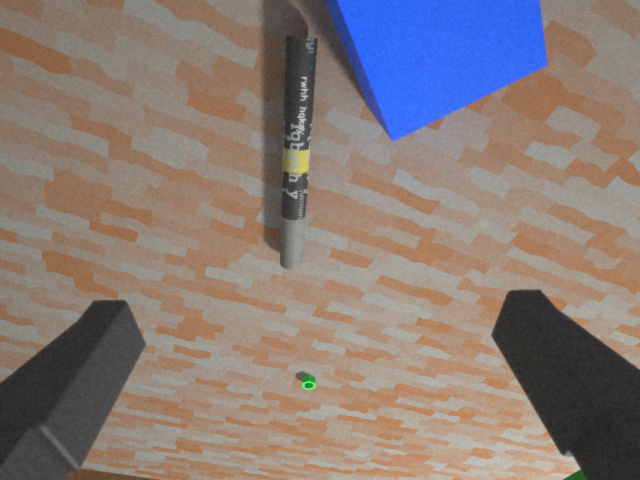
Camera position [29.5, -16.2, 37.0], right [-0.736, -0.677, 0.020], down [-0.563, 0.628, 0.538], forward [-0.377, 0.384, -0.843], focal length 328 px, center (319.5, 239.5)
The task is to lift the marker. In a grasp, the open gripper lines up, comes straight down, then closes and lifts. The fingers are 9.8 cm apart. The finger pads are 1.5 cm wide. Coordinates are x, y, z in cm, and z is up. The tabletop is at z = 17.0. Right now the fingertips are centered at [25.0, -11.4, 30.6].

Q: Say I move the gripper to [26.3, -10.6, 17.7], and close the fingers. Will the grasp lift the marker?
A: Yes

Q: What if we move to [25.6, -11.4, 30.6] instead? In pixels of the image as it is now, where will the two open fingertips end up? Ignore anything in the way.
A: [117, 312] and [486, 303]
